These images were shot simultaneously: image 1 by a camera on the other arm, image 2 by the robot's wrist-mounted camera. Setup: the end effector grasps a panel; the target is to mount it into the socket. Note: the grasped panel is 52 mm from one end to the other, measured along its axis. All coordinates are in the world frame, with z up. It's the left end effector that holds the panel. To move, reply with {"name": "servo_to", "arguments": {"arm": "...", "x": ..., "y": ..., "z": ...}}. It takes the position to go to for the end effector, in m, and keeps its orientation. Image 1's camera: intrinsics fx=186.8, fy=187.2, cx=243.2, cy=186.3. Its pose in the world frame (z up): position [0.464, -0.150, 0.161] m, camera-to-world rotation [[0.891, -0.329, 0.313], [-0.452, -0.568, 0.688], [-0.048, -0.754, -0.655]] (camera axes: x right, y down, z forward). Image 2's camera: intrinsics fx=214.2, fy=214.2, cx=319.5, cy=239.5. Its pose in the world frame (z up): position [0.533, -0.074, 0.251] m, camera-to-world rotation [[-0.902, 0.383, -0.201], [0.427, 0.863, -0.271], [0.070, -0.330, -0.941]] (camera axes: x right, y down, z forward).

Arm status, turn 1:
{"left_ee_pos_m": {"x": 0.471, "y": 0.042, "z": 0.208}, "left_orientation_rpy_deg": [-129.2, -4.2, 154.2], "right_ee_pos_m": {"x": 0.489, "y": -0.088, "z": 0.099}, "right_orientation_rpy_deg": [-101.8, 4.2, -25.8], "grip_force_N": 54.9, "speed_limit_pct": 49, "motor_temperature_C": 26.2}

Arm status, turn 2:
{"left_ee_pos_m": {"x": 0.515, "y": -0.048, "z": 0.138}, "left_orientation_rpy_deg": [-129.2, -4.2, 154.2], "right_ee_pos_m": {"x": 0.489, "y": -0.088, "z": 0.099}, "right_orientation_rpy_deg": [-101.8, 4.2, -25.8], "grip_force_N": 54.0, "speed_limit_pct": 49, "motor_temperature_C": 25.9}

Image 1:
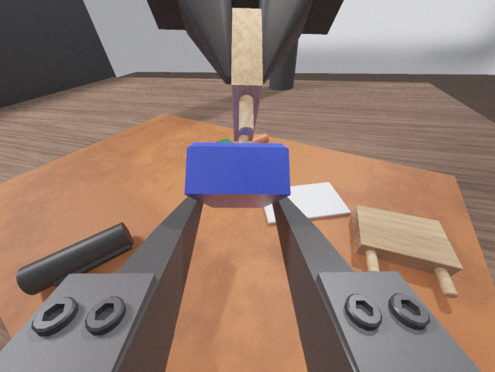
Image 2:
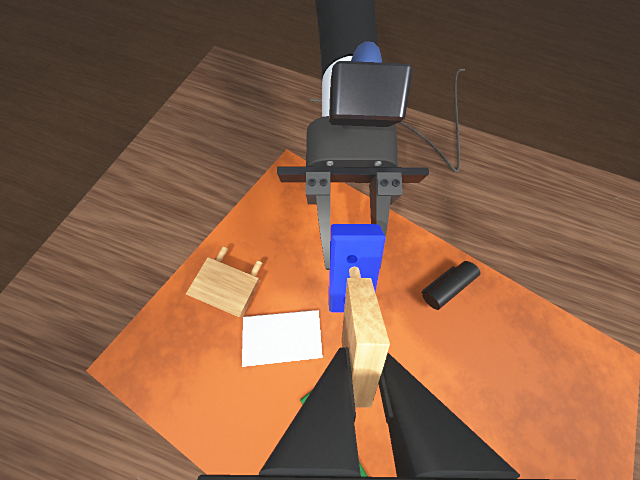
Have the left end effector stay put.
{"name": "servo_to", "arguments": {"arm": "left", "x": 0.515, "y": -0.048, "z": 0.138}}
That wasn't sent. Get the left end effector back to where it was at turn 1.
{"name": "servo_to", "arguments": {"arm": "left", "x": 0.471, "y": 0.042, "z": 0.208}}
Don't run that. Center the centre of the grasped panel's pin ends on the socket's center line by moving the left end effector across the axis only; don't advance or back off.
{"name": "servo_to", "arguments": {"arm": "left", "x": 0.515, "y": -0.048, "z": 0.138}}
